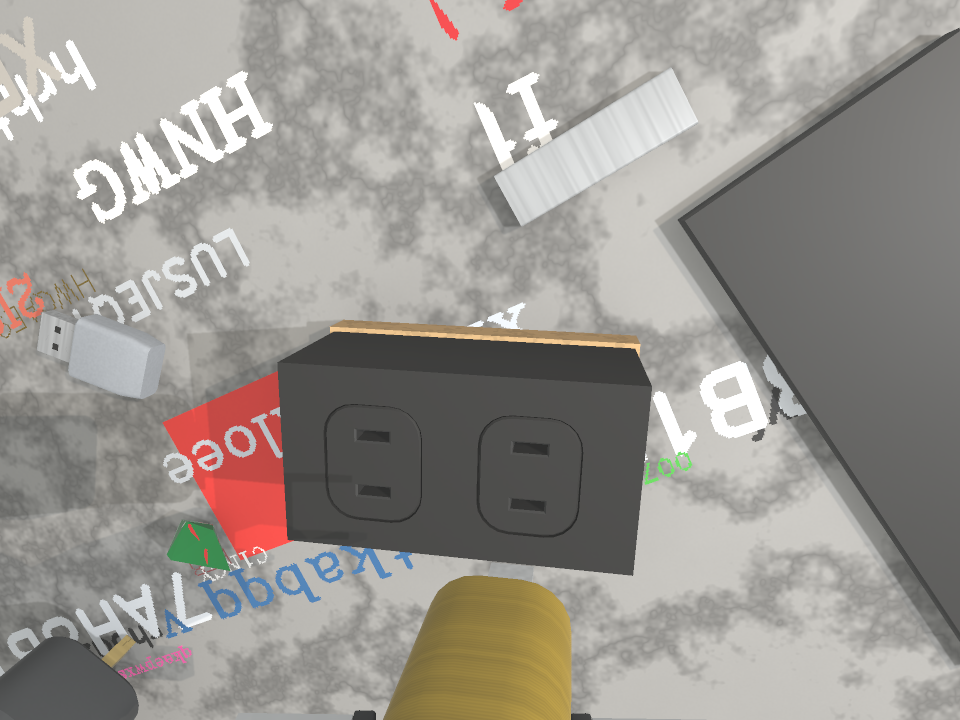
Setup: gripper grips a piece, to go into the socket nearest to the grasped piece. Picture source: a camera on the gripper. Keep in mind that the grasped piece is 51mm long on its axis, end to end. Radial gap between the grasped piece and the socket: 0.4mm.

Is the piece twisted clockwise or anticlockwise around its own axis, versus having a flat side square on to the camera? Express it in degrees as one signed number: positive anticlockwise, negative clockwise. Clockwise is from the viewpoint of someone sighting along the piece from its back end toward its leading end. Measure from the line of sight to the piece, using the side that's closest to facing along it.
7.3

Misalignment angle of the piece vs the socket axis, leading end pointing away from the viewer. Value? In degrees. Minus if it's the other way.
4.9

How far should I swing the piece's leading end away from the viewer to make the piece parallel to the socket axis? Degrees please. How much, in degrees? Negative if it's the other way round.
-4.9

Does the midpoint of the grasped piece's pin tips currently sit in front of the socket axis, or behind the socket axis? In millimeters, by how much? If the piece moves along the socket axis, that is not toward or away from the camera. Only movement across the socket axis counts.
3.8 mm behind
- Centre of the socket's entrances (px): (528, 477)
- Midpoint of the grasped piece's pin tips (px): (511, 607)
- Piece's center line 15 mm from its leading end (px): (499, 672)
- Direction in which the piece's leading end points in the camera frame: [0.15, -0.16, 0.98]
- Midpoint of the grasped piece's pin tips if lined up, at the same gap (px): (512, 585)
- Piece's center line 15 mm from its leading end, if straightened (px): (500, 681)
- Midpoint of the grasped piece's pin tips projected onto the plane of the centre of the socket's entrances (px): (527, 494)
